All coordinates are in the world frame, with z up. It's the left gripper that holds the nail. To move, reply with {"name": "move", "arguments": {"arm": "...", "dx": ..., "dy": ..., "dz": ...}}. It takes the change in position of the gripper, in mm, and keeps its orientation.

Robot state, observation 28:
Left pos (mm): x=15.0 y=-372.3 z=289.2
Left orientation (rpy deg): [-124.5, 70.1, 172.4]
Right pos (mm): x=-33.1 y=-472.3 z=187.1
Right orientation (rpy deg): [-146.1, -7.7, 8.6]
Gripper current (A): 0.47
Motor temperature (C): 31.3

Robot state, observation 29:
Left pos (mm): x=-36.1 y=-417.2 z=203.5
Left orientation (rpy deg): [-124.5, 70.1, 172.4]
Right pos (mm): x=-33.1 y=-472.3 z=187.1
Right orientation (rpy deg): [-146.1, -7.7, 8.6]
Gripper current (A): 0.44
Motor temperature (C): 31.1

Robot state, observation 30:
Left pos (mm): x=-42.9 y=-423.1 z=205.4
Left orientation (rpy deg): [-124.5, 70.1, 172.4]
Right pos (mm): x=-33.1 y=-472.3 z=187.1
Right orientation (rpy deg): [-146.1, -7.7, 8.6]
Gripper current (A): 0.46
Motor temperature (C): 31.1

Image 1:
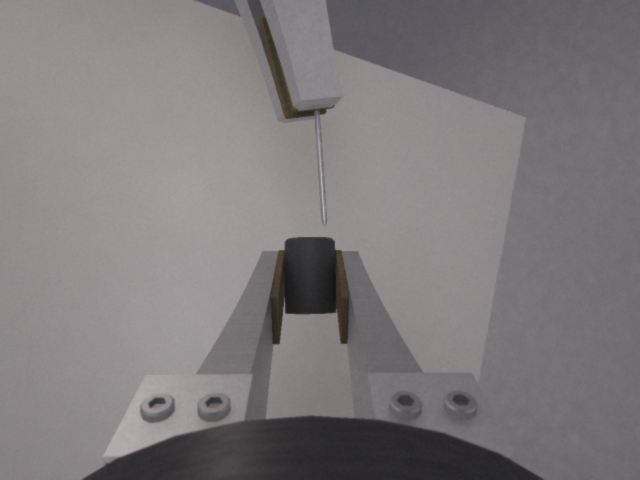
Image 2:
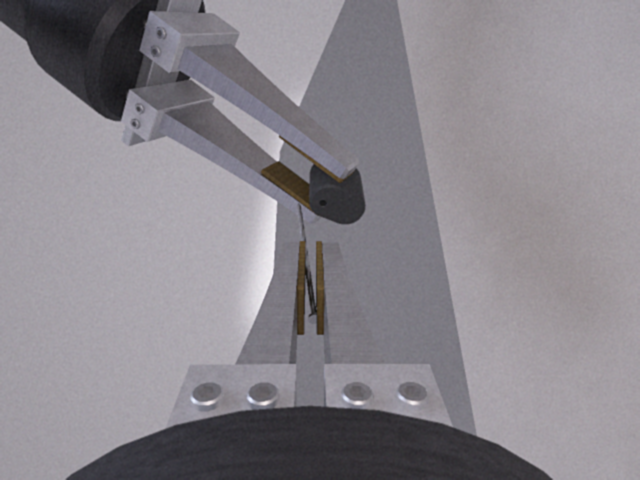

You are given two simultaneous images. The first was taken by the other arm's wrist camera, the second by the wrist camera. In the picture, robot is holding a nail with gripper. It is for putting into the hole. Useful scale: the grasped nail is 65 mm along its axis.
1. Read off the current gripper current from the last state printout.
0.46 A

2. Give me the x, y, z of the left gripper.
x=-42.9 y=-423.1 z=205.4

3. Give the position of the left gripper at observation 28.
x=15.0 y=-372.3 z=289.2

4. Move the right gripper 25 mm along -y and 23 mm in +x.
{"name": "move", "arguments": {"arm": "right", "dx": 23.0, "dy": -25.0, "dz": 0.0}}
